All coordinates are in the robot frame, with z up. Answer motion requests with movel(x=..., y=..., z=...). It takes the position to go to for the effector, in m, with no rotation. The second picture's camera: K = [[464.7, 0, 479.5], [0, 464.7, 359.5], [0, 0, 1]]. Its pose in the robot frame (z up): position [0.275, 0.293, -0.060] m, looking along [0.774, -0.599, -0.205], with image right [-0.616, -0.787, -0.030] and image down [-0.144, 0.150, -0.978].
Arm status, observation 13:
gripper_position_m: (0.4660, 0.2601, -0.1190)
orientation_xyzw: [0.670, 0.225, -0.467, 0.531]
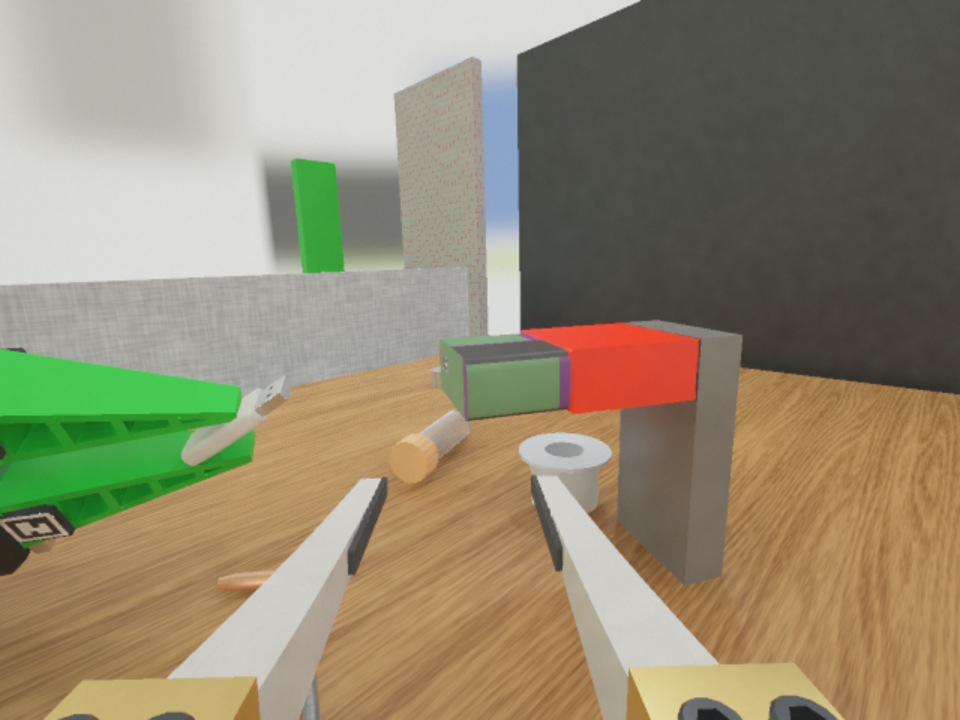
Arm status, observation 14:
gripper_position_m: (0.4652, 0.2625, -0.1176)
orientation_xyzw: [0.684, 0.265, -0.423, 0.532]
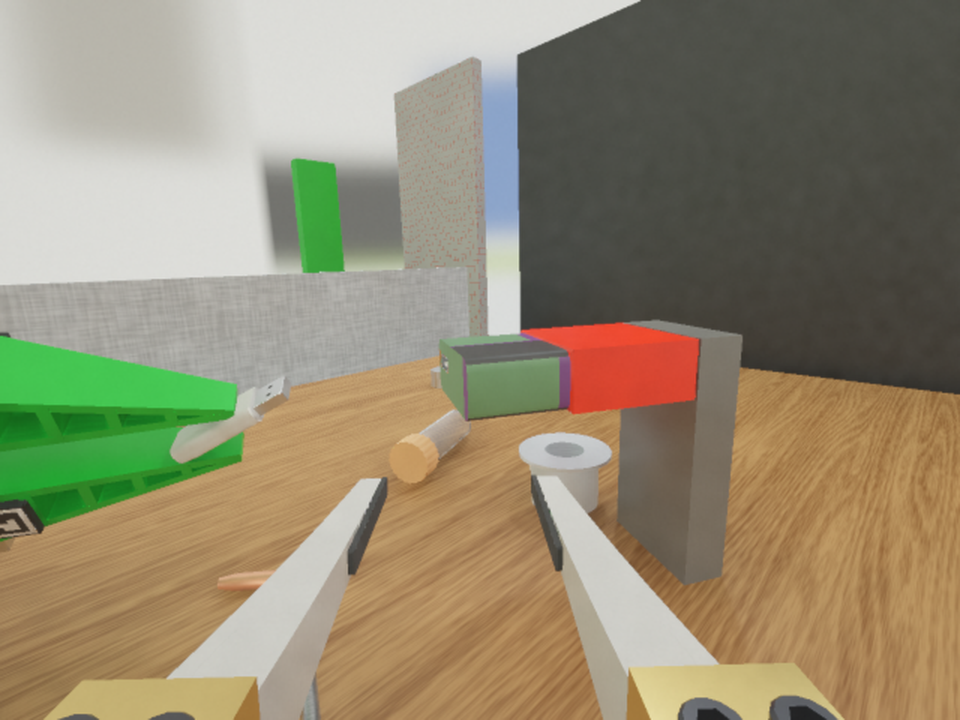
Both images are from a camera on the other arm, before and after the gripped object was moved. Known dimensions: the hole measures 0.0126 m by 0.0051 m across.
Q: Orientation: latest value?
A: [0.684, 0.265, -0.423, 0.532]
